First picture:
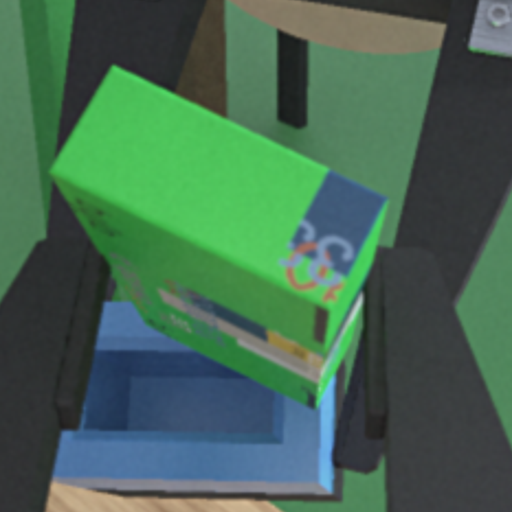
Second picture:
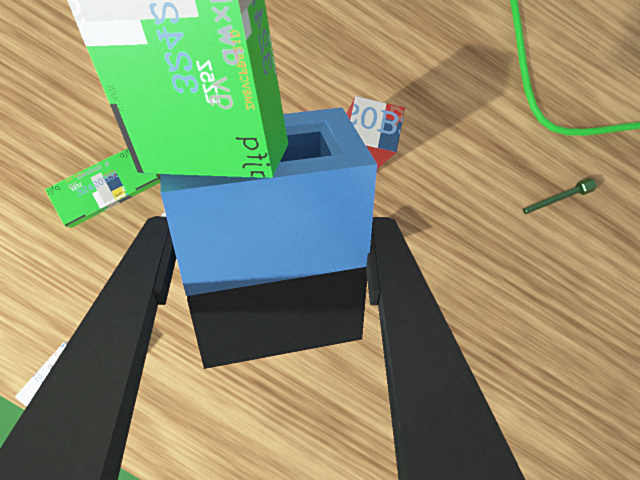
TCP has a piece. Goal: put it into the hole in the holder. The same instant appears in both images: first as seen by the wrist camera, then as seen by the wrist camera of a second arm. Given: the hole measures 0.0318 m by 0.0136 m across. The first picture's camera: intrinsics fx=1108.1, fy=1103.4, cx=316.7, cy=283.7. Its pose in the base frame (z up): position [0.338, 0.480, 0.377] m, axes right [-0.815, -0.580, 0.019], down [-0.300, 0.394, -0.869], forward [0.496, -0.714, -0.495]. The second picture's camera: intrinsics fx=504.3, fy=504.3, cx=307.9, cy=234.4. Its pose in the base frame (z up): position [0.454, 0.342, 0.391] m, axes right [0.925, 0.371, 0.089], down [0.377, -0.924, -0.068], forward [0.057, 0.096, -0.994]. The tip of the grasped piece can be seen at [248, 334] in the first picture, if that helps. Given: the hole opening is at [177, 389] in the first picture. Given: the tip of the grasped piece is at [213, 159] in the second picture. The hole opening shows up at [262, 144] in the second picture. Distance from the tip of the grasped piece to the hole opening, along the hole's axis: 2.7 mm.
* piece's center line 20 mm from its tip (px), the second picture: [189, 72]

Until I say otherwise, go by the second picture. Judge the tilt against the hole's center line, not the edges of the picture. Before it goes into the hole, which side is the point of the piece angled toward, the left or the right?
It's angled toward the right.

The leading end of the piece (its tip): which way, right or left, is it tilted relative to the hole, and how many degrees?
Right, 6°

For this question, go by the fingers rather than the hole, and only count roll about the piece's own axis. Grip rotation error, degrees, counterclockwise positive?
-25°

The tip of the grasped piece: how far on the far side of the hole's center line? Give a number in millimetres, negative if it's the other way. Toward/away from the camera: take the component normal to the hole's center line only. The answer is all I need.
-9.5
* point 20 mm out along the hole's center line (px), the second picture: [255, 62]
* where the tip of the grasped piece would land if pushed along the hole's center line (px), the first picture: [250, 337]
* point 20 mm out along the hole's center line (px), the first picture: [149, 369]
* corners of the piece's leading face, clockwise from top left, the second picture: [164, 144], [286, 146], [271, 177], [140, 173]
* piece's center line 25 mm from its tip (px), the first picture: [241, 299]

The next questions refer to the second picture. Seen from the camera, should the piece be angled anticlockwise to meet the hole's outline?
Yes

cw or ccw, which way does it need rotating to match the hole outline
ccw
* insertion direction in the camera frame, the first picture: [0.08, 0.24, 0.97]

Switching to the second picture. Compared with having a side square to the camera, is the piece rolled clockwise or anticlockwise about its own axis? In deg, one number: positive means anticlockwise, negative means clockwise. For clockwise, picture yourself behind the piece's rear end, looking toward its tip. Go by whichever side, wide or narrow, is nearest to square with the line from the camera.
-29
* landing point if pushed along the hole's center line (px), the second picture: [215, 170]

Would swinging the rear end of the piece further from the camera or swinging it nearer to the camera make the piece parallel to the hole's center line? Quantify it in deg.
0°
